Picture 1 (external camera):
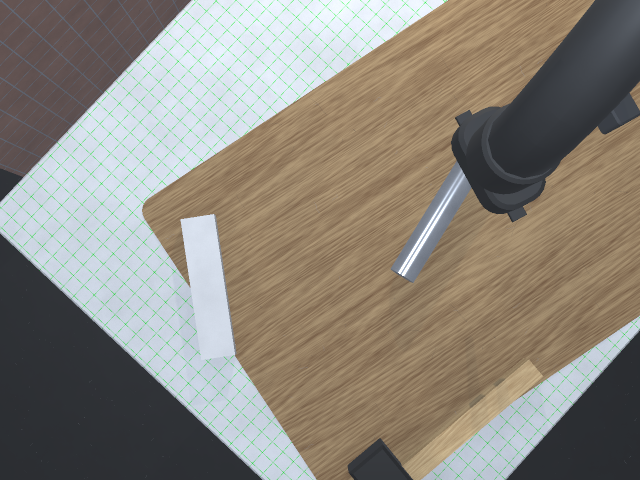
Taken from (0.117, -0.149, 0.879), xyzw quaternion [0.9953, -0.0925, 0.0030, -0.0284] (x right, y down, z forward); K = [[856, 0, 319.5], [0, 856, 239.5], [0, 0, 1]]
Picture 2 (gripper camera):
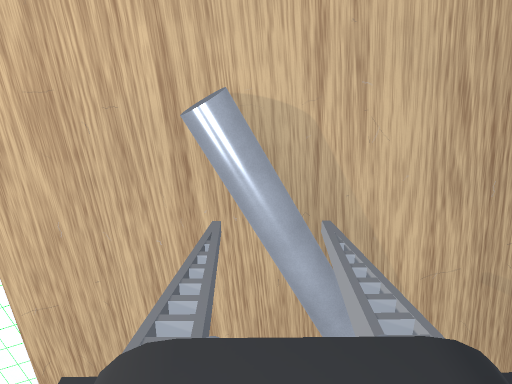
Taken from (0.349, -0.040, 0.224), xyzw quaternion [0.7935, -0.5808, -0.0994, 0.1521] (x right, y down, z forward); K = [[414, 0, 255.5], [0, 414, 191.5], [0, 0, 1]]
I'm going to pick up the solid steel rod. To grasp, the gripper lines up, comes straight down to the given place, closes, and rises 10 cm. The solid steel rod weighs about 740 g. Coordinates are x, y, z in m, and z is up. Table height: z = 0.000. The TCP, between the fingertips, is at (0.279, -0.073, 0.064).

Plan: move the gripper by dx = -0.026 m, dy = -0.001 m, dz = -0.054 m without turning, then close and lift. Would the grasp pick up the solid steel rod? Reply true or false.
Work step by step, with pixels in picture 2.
Open fingertips: (216, 225) and (291, 225)
Their height above the table: 0.010 m
Way in: a finger hits the solid steel rod at (294, 243).
Answer: false

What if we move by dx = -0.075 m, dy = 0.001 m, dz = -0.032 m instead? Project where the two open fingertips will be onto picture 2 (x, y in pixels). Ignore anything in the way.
(185, 316) and (261, 315)

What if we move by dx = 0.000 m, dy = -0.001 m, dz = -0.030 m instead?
(227, 200) and (313, 200)

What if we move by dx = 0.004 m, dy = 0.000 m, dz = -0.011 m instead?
(225, 207) and (320, 207)

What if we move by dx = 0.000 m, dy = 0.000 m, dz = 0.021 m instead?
(217, 250) and (330, 249)

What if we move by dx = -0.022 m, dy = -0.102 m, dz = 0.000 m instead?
(414, 324) and (504, 323)

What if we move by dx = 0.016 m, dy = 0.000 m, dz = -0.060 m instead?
(235, 153) and (314, 153)

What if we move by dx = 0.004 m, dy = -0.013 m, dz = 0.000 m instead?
(253, 226) and (353, 225)
